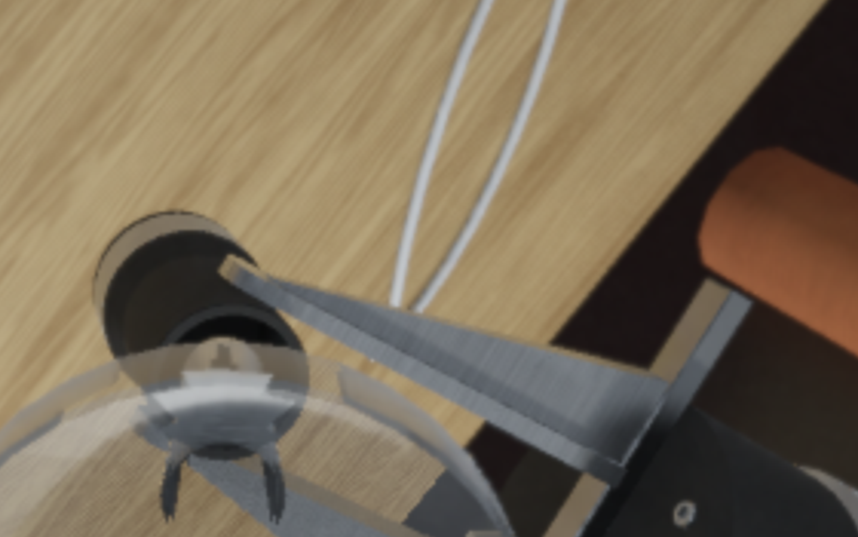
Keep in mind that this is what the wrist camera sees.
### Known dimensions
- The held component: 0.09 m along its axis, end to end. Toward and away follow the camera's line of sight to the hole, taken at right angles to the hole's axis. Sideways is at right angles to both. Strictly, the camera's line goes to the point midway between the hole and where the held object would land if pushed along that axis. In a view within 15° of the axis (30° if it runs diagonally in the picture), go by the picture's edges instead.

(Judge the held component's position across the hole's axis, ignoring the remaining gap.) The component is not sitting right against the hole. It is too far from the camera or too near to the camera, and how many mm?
Too near to the camera, by 9.5 mm.
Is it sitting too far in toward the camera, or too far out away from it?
Too far in toward the camera
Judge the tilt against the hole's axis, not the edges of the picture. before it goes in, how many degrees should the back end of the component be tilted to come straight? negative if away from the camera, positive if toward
-5.1°
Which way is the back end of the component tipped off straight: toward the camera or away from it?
The back end is tipped toward the camera.
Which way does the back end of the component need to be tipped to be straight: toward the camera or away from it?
The back end needs to be tipped away from the camera.
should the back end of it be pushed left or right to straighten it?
right
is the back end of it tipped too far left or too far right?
left
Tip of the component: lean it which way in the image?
Left
